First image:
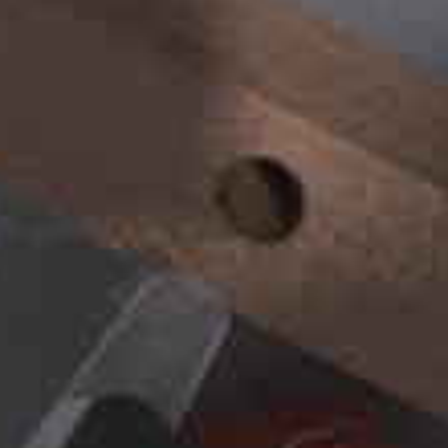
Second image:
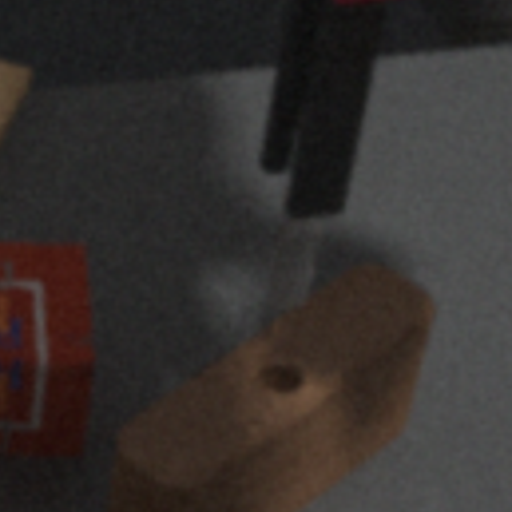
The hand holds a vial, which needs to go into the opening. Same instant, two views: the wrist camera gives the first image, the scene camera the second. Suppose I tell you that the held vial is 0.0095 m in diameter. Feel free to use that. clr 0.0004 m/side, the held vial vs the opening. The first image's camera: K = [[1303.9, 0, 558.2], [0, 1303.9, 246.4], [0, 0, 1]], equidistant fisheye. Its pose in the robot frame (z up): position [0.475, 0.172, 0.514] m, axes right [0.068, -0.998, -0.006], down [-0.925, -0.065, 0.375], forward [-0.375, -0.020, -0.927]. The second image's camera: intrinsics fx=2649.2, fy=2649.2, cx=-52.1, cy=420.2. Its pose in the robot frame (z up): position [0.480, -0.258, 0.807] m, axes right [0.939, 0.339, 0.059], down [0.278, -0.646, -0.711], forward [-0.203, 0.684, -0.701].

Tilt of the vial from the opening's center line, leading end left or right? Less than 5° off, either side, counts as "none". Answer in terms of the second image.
none

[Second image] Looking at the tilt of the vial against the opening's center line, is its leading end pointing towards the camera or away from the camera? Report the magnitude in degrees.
0°

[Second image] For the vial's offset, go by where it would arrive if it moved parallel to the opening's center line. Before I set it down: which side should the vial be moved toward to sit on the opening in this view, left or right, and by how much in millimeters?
Right, 3 millimeters

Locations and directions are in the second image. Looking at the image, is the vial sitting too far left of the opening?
Yes

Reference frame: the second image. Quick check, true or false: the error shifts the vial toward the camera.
False

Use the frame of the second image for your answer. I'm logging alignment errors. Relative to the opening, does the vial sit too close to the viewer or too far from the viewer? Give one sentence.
It sits too far from the viewer.
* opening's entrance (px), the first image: (257, 203)
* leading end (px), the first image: (182, 310)
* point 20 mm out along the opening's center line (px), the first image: (212, 275)
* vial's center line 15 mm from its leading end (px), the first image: (137, 382)
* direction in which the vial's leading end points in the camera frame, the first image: [0.01, -0.38, 0.93]
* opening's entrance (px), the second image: (281, 376)
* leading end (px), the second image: (285, 297)
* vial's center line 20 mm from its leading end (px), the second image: (298, 231)
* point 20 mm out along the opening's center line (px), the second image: (294, 314)
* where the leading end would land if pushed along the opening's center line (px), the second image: (271, 365)
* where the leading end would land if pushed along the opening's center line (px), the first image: (234, 229)

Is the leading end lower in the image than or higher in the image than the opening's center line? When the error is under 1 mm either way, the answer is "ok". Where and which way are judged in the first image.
lower
